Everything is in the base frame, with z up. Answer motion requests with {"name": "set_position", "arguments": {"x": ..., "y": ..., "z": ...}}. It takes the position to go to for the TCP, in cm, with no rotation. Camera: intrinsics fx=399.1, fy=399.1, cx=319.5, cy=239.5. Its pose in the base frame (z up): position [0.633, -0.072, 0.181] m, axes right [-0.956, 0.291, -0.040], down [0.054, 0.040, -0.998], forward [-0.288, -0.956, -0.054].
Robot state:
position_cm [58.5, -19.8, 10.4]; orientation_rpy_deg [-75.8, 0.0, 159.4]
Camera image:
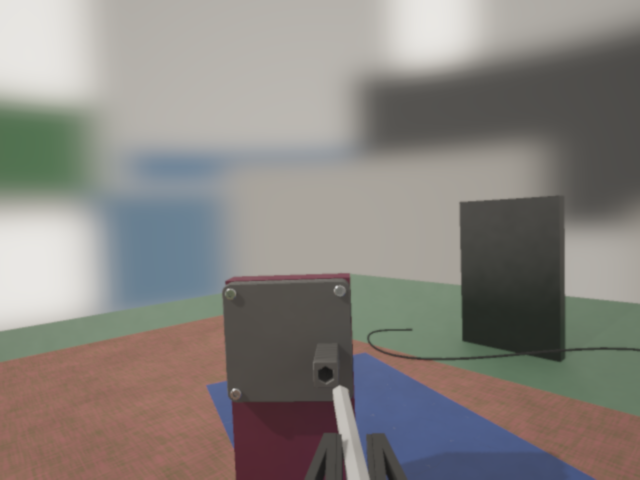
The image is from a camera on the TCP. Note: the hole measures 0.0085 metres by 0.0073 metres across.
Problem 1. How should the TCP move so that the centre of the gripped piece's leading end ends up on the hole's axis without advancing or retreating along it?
{"name": "set_position", "arguments": {"x": 59.2, "y": -20.0, "z": 10.7}}
